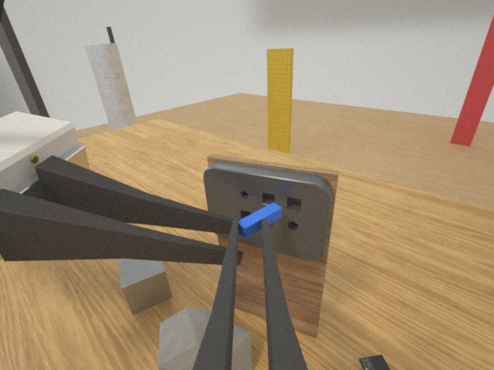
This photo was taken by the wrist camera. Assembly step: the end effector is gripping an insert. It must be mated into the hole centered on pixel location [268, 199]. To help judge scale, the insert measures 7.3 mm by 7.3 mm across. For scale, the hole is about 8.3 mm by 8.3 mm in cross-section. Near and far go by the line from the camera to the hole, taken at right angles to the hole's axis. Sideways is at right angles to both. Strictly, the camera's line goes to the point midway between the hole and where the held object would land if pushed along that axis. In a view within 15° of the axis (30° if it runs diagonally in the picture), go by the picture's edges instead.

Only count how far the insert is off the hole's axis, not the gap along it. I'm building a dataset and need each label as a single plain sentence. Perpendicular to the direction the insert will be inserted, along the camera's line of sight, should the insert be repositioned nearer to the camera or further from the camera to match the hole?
It should be repositioned further from the camera.
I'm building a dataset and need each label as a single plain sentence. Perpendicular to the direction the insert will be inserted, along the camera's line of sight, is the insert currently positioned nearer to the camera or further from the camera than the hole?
It is positioned nearer to the camera.
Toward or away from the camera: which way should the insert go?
Away from the camera
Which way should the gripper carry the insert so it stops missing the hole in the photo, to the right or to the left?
It should carry it to the left.
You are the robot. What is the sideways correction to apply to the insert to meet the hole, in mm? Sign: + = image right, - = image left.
-8.4 mm
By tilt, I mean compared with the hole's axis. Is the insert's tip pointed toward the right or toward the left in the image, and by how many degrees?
Toward the right, 23°
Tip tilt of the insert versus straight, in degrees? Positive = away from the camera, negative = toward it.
-13°
